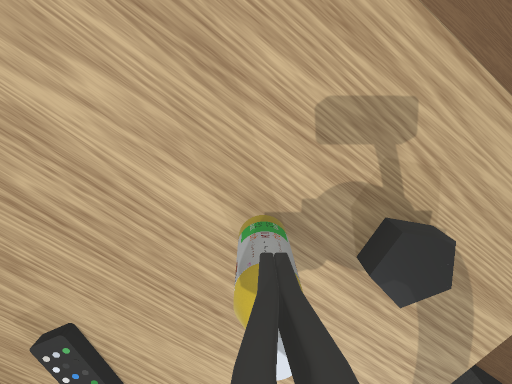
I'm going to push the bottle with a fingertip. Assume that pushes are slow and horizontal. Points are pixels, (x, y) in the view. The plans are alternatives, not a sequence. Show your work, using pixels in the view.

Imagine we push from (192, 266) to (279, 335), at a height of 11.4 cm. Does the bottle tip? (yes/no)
Center of mass: (266, 272)
The push is 11.4 cm up, and the edge of the base is 2.3 cm past the center of mass.
Tipping takes table friction over about 0.2, and most tables have more.
Answer: yes

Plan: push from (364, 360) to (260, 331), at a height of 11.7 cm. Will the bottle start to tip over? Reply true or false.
Center of mass: (266, 272)
The push is 11.7 cm up, and the edge of the base is 2.3 cm past the center of mass.
Tipping takes table friction over about 0.2, and most tables have more.
Answer: true
